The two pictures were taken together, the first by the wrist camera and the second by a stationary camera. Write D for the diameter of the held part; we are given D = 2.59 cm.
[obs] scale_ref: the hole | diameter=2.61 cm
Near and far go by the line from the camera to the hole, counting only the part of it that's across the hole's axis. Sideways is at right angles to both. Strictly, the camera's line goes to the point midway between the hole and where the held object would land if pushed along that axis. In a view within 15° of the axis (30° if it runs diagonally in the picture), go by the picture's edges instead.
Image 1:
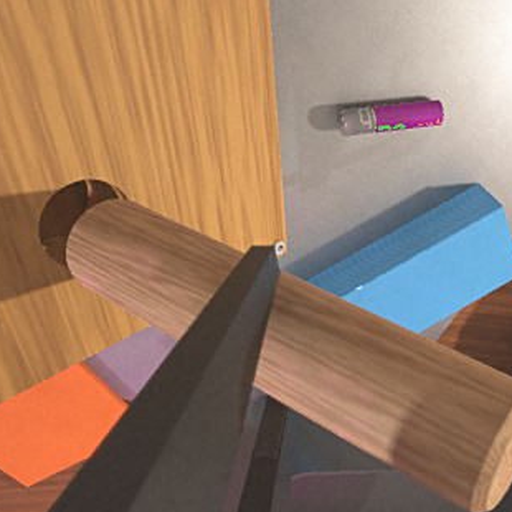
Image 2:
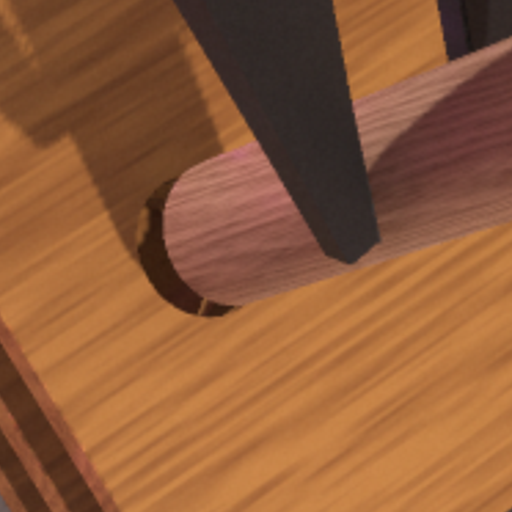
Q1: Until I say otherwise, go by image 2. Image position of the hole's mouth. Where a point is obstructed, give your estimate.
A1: (202, 245)

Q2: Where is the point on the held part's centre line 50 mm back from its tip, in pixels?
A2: (380, 177)

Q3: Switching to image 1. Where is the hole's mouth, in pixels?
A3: (89, 225)

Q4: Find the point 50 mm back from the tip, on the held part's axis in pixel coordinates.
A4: (242, 313)

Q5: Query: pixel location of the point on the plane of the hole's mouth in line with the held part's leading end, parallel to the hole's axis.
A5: (88, 230)

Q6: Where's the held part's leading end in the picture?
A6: (109, 243)

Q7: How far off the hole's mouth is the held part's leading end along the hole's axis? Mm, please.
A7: 10.2 mm

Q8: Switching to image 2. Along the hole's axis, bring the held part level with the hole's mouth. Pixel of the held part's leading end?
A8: (195, 247)

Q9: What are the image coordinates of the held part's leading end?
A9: (222, 234)

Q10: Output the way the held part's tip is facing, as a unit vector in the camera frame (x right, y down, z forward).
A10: [-0.41, 0.13, 0.90]

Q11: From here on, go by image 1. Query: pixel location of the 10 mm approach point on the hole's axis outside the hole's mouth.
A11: (109, 238)

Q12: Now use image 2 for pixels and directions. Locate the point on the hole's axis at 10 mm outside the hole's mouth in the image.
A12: (229, 232)

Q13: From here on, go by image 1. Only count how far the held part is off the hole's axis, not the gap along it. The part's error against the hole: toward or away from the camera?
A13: Away

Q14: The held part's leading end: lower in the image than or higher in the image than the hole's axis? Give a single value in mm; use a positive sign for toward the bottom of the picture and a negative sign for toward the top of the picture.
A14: 1.2

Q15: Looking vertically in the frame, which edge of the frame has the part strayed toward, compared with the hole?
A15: The bottom edge

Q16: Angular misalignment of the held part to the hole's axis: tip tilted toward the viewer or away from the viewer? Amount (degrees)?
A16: Toward, 2°

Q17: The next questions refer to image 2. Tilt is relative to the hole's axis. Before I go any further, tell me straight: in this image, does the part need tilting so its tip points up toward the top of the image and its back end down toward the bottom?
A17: No

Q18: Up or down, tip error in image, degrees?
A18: Up 3°

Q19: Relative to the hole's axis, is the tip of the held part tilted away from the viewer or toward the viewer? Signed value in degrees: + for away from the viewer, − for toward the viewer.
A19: -1
